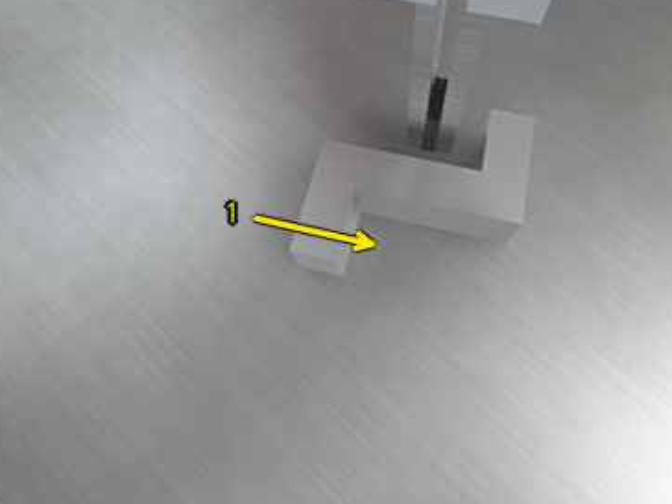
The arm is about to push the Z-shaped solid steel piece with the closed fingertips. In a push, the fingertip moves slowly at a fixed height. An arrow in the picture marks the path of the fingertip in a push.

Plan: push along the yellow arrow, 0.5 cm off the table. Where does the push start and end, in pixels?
From (256, 218) to (371, 244)

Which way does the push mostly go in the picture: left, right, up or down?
right

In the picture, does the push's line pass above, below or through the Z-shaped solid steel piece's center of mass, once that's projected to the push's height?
Below it

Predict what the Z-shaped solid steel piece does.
It slides, and turns counterclockwise by about 15° (seen from above).
